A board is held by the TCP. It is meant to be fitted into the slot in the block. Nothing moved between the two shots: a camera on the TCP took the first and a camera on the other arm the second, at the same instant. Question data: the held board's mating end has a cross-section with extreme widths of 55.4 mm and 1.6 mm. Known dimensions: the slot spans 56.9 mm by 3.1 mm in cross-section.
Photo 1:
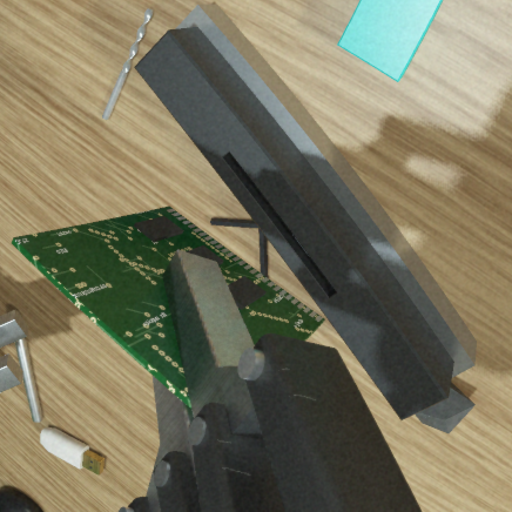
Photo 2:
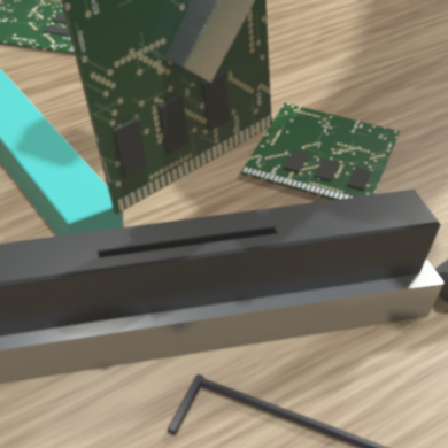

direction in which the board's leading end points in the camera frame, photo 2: [0.18, 0.70, 0.69]
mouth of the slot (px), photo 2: (188, 241)

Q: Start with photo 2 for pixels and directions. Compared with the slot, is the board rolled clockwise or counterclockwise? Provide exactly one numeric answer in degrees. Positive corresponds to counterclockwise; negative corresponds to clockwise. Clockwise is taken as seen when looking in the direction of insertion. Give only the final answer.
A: 23.3

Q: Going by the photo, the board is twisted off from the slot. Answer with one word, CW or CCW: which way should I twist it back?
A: CW

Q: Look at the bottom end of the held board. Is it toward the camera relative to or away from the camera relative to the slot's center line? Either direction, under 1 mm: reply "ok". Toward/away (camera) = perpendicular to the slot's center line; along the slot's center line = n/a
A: toward

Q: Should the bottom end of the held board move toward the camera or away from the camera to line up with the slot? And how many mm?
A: away, 1.3 mm
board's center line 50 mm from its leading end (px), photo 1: (139, 311)
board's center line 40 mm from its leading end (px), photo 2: (176, 29)
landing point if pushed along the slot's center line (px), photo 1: (276, 227)

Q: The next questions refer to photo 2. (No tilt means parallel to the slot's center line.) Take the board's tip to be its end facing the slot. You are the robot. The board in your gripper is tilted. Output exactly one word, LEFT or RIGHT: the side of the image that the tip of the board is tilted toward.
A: RIGHT

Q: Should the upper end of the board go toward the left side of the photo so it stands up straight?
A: No
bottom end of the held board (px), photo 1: (243, 263)
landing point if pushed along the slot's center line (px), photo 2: (189, 244)
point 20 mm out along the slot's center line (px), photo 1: (258, 249)
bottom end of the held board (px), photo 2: (196, 168)
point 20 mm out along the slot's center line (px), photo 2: (192, 190)
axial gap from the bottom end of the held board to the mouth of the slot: 28.8 mm
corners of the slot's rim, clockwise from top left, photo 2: (97, 250), (274, 226), (277, 233), (99, 257)
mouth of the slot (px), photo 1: (280, 225)

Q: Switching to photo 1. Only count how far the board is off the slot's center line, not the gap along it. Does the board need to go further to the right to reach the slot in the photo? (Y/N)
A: Y
